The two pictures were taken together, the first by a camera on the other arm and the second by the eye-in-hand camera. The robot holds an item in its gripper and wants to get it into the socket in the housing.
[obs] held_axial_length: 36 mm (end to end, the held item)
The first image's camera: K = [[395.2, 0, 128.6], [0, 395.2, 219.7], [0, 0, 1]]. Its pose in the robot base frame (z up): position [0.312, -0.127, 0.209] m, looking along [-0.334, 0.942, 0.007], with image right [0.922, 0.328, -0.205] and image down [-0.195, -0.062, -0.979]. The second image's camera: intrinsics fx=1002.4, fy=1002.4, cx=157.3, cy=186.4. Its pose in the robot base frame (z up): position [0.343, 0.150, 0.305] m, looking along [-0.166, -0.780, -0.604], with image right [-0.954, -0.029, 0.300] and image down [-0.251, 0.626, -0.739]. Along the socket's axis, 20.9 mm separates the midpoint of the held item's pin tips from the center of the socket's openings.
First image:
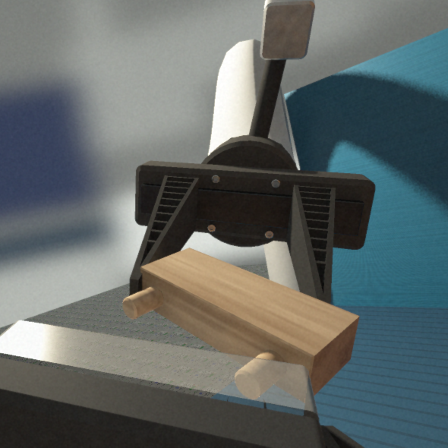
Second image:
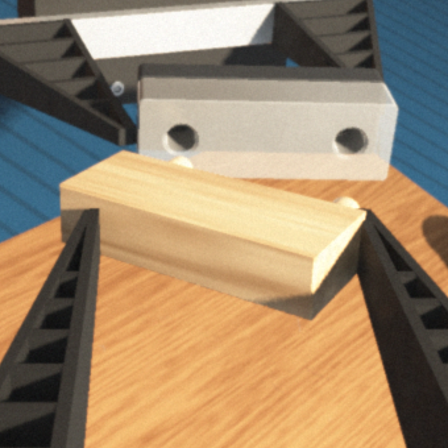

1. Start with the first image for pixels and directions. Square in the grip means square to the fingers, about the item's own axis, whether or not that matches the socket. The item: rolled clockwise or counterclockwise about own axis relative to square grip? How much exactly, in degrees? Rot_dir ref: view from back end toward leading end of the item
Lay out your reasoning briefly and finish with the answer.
Across its leading end, its midline runs from (121, 304) to (258, 394)
Square in the fingers, that would run from (121, 303) to (258, 396)
So it's rolled about 1° clockwise
Answer: 1 degree clockwise
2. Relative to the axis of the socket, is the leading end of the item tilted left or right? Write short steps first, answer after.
Leading end at (178, 342)
30 mm back along its center line: (246, 301)
If it were straight, that would be at (193, 295)
The difference has a component of 49.5 px right
At about 3.23 px/mm, that's 49.5 / 3.23 = 15.3 mm
Its back end leans asin(15.3 / 30) = 31° that way, so its leading end points left
Answer: left
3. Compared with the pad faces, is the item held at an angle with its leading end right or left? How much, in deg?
32 degrees left
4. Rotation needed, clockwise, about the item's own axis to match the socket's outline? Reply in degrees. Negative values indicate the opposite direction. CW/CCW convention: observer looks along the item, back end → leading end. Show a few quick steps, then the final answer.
Across its leading end, its midline runs from (121, 304) to (258, 394)
Matched to the socket, that would run from (121, 307) to (258, 390)
So it's rolled about 3° counterclockwise
Answer: +3
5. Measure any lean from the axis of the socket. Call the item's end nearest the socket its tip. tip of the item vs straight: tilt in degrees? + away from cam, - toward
+16°
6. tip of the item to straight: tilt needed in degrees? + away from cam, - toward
-16°
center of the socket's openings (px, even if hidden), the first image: (146, 383)
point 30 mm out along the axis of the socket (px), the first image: (172, 319)
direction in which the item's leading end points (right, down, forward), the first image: [-0.77, 0.23, -0.59]
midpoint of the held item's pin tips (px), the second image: (261, 188)
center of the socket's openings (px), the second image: (265, 141)
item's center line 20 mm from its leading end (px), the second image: (217, 220)
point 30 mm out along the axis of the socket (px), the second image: (281, 203)
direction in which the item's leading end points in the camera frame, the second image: [0.53, -0.33, 0.78]
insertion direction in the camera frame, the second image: [-0.02, -0.49, 0.87]
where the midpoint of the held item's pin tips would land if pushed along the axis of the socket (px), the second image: (251, 146)
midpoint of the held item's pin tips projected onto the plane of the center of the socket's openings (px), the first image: (161, 392)
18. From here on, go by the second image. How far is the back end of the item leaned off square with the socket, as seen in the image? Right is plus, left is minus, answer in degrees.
-31°
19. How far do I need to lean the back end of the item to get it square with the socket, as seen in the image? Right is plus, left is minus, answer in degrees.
31°
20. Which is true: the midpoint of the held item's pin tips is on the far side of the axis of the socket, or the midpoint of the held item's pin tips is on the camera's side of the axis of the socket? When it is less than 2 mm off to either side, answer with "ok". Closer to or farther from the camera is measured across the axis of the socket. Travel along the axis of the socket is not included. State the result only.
ok
